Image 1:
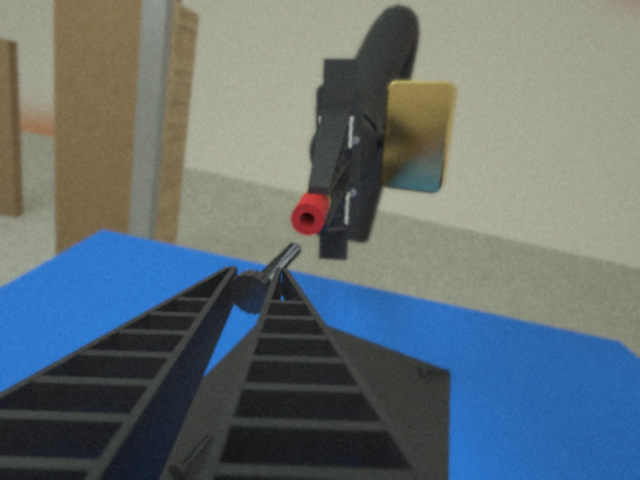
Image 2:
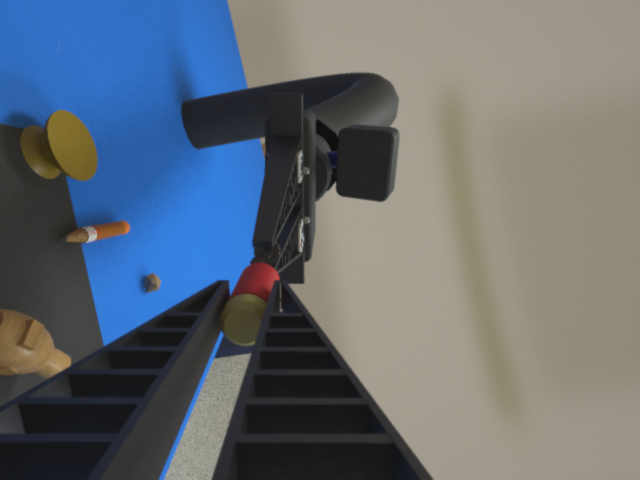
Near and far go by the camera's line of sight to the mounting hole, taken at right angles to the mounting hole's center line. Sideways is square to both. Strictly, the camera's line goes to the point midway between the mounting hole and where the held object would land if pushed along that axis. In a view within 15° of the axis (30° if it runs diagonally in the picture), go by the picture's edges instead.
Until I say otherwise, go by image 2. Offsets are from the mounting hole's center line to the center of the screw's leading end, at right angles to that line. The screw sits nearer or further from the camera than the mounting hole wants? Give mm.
Further, 2.7 mm.

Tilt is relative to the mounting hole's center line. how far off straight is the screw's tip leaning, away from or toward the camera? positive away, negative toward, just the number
-10°

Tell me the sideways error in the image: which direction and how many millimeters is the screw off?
Left, 3.3 mm

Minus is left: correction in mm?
3.3 mm

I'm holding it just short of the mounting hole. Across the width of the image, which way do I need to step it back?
To the right.

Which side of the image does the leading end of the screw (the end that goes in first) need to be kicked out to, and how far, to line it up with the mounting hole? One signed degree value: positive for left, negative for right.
-4°

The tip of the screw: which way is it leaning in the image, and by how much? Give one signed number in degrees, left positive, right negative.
4°
